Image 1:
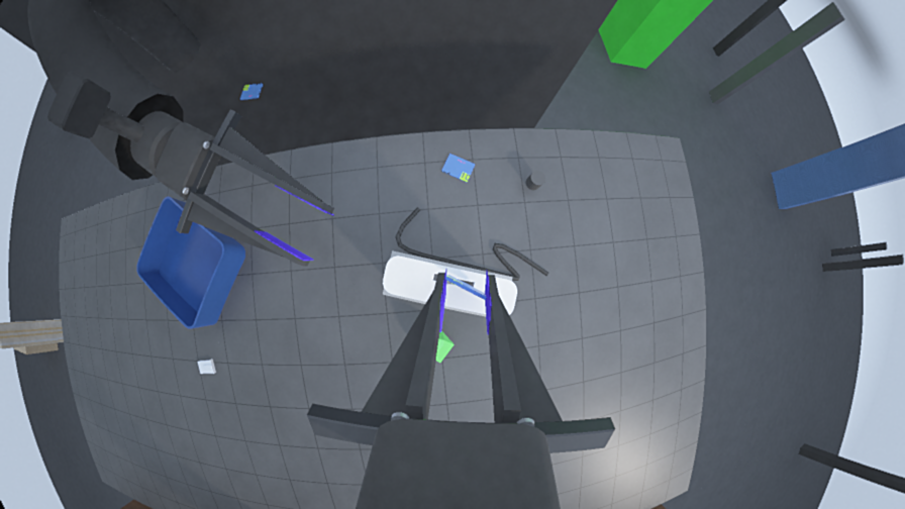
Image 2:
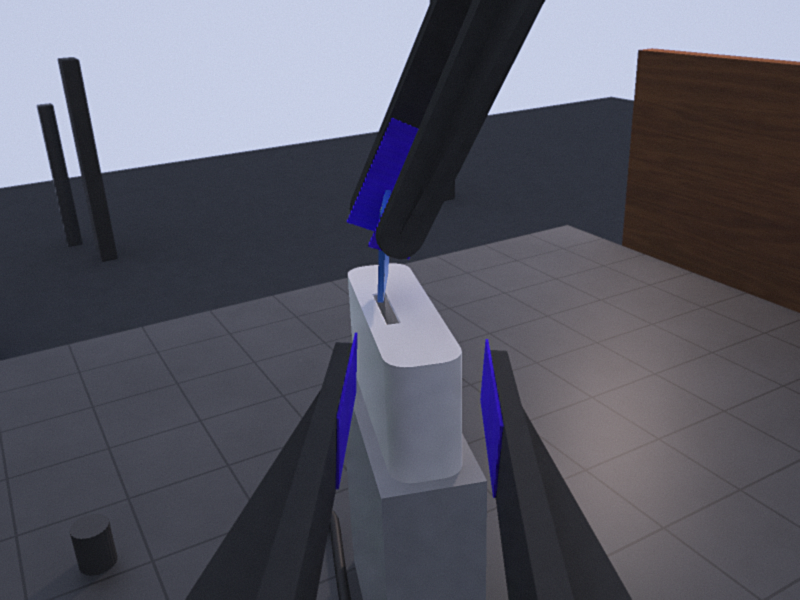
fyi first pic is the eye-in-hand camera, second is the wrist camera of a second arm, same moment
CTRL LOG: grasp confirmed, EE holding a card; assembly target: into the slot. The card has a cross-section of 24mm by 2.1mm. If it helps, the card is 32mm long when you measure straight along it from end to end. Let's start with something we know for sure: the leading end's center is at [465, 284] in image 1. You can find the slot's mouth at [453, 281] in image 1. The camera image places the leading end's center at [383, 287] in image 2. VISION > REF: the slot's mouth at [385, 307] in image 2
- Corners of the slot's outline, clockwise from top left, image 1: [434, 273], [474, 282], [473, 288], [432, 280]
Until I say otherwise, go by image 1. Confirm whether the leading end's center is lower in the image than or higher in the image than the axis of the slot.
Lower
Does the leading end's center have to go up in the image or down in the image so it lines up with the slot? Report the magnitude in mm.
Up, 2 mm
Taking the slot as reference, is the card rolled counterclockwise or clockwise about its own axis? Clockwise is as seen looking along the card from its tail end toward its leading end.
Clockwise
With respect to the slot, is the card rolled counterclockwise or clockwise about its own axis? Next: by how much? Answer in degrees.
Clockwise, 15.5°
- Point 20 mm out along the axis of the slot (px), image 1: [455, 281]
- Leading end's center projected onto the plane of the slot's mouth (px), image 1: [464, 284]
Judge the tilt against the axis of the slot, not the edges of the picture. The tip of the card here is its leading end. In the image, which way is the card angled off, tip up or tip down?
Tip up
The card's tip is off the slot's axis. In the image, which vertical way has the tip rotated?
Up
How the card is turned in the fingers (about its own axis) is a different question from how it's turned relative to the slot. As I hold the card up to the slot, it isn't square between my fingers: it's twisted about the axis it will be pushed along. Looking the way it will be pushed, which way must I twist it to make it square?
Counterclockwise
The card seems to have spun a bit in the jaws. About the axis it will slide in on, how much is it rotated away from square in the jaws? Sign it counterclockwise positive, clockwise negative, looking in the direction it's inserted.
-24.8°
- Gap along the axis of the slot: 5 mm
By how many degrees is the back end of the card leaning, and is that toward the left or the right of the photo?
4.8°, toward the left.
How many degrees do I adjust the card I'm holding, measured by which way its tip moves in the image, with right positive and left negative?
-4.8°
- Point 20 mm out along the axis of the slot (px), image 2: [383, 253]
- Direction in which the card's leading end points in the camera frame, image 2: [-0.04, 0.89, 0.45]
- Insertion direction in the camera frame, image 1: [-0.07, 0.09, 0.99]
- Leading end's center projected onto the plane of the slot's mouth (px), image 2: [383, 299]
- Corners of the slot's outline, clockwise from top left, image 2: [373, 294], [384, 293], [399, 322], [387, 324]
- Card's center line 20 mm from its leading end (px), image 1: [465, 286]
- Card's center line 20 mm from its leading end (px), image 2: [384, 234]
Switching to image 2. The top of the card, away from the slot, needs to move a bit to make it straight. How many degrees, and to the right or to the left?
4.1° to the left
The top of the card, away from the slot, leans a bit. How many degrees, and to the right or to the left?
4.1° to the right
